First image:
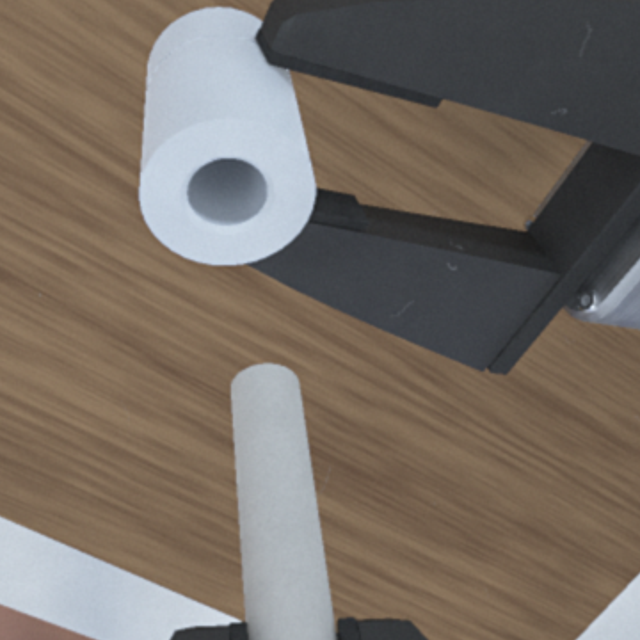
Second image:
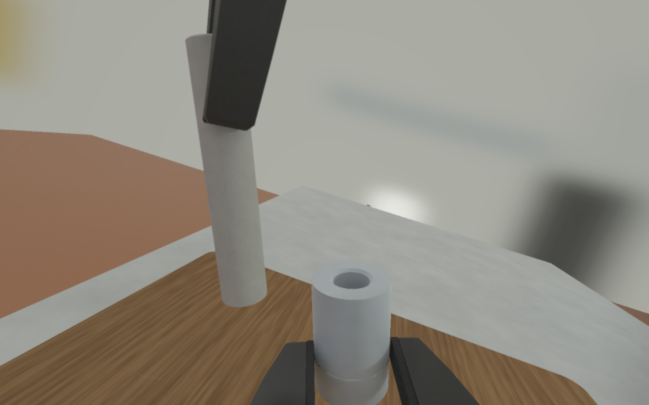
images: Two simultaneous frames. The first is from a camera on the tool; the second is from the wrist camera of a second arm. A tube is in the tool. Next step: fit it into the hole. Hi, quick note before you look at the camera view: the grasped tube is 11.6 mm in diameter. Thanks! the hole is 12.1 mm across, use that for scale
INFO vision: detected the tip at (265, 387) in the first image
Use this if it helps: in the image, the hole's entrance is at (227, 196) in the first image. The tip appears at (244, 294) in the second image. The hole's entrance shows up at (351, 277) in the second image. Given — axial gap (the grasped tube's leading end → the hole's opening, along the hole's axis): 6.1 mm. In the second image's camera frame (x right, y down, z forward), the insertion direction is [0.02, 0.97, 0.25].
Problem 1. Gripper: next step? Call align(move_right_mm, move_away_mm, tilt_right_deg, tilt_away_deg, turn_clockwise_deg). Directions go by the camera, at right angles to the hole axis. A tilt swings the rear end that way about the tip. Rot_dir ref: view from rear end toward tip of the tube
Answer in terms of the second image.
align(31.1, 16.8, 1, 0, 0)
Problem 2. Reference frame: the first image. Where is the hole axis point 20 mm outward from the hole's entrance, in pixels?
(234, 283)
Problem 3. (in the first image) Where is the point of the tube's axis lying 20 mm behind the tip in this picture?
(275, 487)
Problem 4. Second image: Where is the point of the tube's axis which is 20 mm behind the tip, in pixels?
(236, 222)
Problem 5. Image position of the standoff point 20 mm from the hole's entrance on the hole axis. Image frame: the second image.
(351, 219)
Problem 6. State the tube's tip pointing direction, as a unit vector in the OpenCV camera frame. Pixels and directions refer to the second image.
[0.04, 0.96, 0.26]
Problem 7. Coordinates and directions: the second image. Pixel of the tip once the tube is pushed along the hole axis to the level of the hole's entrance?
(246, 314)
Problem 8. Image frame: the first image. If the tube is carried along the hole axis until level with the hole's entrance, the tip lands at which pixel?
(262, 361)
